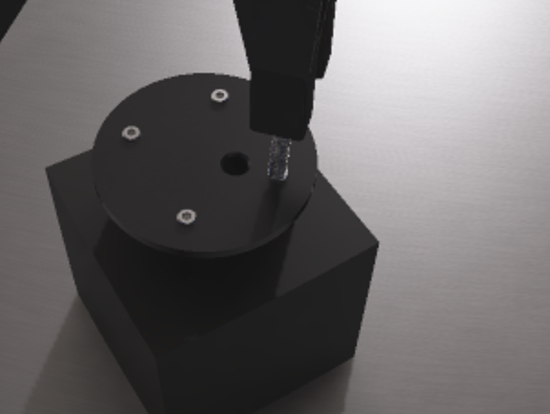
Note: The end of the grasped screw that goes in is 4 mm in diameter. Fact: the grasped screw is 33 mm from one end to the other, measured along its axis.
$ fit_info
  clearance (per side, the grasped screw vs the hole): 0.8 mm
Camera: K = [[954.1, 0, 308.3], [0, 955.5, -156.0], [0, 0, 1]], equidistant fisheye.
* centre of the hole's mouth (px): (235, 163)
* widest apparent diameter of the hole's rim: 25 px
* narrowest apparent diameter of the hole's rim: 20 px
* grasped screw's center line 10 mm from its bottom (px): (280, 143)
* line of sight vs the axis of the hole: 37°
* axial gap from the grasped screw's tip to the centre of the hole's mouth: 2.2 mm
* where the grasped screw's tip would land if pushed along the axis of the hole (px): (276, 180)
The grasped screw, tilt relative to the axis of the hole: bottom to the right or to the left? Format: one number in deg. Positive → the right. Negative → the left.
-3
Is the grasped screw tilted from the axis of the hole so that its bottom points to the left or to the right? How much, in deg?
left, 3°
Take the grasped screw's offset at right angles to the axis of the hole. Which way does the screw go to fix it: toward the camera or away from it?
Away from the camera, 4.1 mm.
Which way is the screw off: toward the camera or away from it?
Toward the camera, 4.1 mm.
